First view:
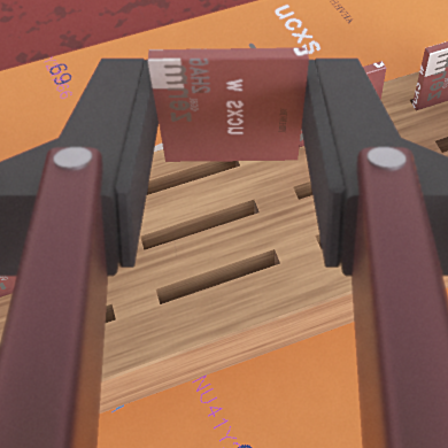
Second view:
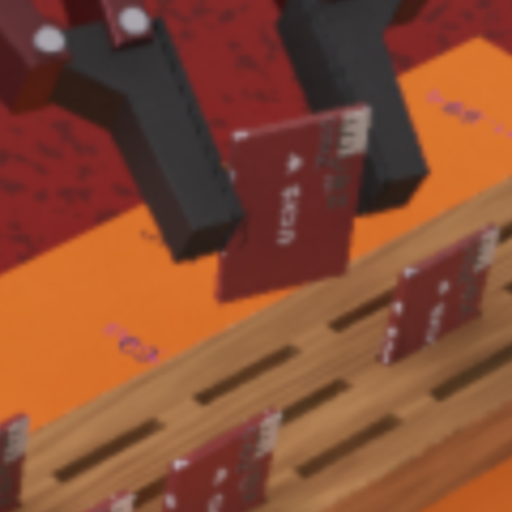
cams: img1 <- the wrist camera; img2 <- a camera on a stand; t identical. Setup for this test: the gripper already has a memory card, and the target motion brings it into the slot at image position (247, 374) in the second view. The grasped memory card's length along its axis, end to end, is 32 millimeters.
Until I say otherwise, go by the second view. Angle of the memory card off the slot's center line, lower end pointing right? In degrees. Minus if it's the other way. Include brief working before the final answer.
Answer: Lower end at (280, 287)
30 mm back along its center line: (299, 131)
If it were straight, that would be at (310, 138)
The difference has a component of 11.4 px left
At about 6.25 px/mm, that's 11.4 / 6.25 = 1.8 mm
Its top leans asin(1.8 / 30) = 3° that way, so its lower end points right
So: 3
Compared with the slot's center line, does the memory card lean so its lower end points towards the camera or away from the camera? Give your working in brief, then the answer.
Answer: If it were straight, the memory card would be seen about 54° from end-on
It's seen about 57° from end-on
Its top leans 57 - 54 = 3° away from the camera, so its lower end points towards the camera
So: towards
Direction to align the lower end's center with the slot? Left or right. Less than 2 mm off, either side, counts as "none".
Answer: left
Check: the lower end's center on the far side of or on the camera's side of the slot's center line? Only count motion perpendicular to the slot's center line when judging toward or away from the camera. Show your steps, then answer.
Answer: The second view: lower end at (280, 287), slot at (247, 374)
The first view: lower end at (231, 156), slot at (218, 276)
Let g be the gap along the axis, d the offset away from the second view's camera, and s the offset to the right in the second view
s ≈ 2.7 mm
In the second view it looks 15.2 mm out along the axis: 0.79 g + 0.61 d = 15.2
In the first view it looks 20.5 mm out along the axis: 0.42 g - 0.69 d + 0.59 s = 20.5
Solving: g = 27.5 mm, d = -10.7 mm
So: camera's side
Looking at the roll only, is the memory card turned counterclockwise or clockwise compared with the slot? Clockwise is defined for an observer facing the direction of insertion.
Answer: clockwise
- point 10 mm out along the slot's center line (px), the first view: (215, 253)
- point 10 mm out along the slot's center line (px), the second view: (256, 329)
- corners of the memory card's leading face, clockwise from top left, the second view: (213, 299), (341, 269), (347, 275), (219, 306)
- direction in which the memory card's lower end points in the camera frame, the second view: [0.03, 0.73, 0.69]
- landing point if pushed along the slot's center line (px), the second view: (255, 414)
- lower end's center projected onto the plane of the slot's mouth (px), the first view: (236, 228)
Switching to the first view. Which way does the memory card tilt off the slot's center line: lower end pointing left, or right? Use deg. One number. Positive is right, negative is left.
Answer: -1
